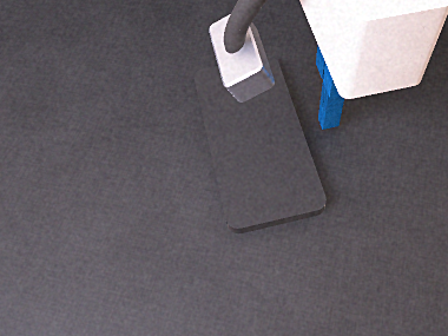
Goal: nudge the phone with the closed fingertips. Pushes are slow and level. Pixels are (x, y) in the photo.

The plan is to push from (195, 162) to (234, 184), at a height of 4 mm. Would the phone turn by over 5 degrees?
Yes.
